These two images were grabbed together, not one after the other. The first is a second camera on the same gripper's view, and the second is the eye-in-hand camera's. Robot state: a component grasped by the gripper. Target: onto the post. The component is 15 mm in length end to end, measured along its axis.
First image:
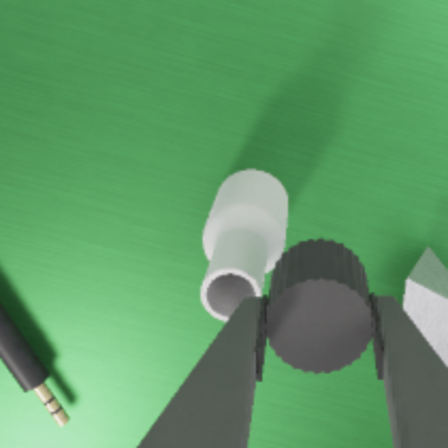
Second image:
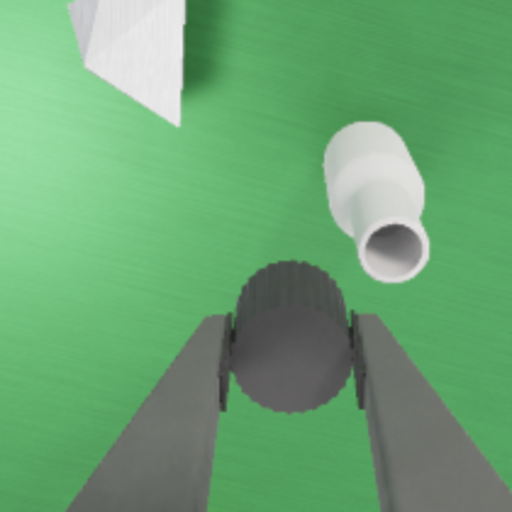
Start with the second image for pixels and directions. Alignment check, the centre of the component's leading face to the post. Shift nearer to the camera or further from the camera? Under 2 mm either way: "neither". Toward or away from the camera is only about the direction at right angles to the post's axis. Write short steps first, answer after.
The second image: leading end at (290, 310), post at (393, 250)
The first image: leading end at (318, 282), post at (231, 295)
Let g be the gap along the axis, d the offset away from the second image's camera, and s the offset to the right in the second image
s ≈ -16.6 mm
In the second image it looks 3.8 mm out along the axis: 0.4 g + 0.91 d + 0.15 s = 3.8
In the first image it looks -5.3 mm out along the axis: 0.47 g - 0.81 d + 0.36 s = -5.3
Solving: g = 7.6 mm, d = 3.6 mm
Final answer: Nearer
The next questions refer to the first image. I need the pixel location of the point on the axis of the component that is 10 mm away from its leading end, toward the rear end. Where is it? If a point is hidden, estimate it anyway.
(319, 311)
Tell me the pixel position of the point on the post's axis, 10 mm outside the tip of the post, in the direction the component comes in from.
(224, 323)
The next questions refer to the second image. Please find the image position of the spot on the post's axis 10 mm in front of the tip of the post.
(402, 277)
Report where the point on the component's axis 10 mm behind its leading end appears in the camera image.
(291, 342)
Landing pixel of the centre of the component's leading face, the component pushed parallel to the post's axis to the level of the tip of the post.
(290, 288)
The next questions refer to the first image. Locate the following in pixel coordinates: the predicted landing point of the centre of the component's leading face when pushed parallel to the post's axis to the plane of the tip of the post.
(318, 263)
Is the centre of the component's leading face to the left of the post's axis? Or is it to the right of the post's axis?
Right
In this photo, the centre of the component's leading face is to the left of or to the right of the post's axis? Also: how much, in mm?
14.8 mm right
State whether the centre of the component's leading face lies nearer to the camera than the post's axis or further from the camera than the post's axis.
Nearer
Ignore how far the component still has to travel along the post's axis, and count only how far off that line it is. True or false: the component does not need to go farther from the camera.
False
